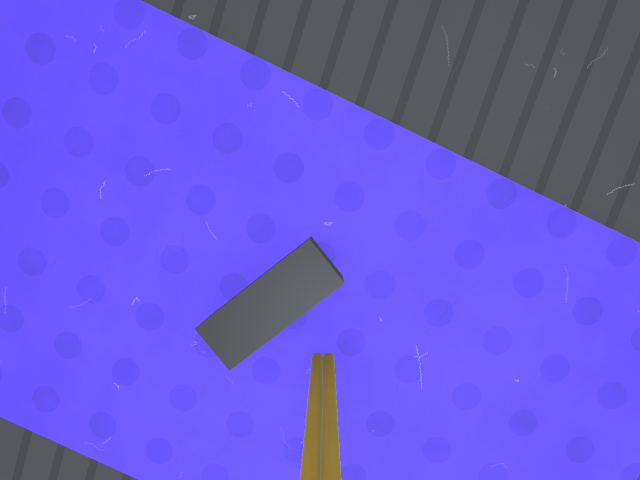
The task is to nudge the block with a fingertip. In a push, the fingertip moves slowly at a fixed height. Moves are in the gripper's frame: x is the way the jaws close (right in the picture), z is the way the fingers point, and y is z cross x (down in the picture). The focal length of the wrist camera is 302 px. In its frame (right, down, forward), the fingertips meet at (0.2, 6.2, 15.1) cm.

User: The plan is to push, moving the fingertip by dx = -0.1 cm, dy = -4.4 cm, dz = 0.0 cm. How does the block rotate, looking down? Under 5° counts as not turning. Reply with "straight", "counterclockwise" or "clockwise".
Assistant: counterclockwise

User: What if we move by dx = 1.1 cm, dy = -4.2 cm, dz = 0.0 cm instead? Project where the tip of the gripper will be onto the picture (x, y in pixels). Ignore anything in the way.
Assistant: (343, 281)
